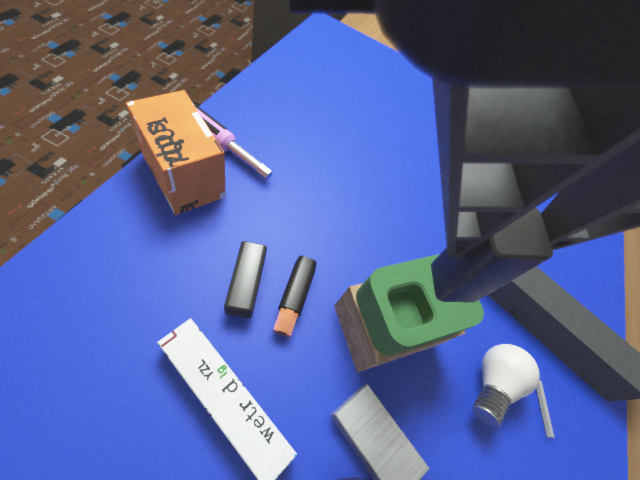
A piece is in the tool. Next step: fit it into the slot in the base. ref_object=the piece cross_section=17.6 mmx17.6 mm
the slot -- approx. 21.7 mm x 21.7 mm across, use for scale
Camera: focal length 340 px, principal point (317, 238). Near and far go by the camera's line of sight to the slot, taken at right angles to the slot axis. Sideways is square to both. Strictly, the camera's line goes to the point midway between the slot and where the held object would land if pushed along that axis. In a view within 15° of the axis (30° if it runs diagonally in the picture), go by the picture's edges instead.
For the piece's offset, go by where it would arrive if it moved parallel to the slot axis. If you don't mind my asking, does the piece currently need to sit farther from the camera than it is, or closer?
farther

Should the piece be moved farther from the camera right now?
Yes

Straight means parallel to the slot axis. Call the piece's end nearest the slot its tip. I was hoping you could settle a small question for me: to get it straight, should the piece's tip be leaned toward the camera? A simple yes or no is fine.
Yes

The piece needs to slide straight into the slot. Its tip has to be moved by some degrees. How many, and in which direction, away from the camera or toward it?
10 degrees, toward the camera.

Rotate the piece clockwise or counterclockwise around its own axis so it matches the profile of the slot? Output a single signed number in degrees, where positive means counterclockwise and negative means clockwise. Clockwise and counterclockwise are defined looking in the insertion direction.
18

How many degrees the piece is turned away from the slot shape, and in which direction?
18° clockwise

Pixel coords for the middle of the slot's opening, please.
(411, 304)

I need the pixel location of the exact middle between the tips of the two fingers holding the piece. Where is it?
(486, 251)

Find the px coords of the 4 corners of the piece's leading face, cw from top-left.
(431, 262), (469, 263), (476, 301), (437, 300)

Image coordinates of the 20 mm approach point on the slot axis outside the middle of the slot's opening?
(430, 291)

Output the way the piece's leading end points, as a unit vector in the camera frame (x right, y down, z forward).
[-0.05, 0.44, 0.90]

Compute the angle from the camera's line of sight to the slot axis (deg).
33

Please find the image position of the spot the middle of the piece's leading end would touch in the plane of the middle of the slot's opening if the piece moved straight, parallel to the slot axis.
(406, 313)

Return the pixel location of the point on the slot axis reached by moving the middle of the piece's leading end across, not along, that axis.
(458, 271)

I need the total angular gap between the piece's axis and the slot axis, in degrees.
10
